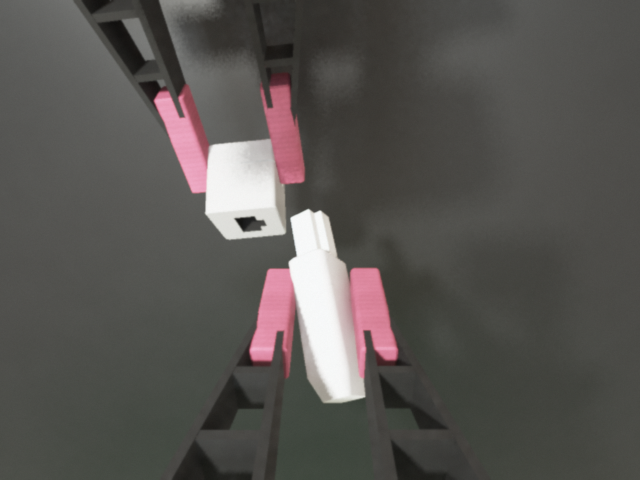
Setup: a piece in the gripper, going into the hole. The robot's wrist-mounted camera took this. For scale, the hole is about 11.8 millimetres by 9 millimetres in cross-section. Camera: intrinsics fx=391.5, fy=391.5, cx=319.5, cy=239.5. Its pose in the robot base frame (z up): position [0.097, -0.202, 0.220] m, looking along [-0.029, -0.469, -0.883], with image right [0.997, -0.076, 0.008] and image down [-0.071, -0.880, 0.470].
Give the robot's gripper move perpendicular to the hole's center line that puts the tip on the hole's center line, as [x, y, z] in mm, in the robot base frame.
[-20.0, -1.9, -1.3]
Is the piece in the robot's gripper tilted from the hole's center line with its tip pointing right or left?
left
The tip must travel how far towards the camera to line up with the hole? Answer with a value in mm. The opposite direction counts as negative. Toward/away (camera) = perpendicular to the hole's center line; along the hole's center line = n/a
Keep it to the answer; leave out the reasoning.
-5.0
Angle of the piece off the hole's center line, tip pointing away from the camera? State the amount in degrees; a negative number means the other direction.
7
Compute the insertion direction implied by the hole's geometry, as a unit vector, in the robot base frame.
[-0.01, 0.64, -0.76]
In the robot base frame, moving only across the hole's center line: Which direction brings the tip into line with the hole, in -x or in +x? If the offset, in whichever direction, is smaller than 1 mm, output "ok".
-x
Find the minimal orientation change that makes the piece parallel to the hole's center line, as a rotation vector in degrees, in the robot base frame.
[6, -5, -4]
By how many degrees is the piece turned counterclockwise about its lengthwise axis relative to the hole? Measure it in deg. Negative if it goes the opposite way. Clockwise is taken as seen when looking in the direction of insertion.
25
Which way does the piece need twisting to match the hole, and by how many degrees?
Clockwise, 25°
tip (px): [309, 220]
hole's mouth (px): [248, 224]
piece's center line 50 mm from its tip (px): [341, 383]
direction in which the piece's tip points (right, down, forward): [-0.18, -0.87, 0.47]
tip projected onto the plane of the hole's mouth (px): [309, 216]
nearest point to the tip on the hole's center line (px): [248, 228]
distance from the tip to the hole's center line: 20.2 mm
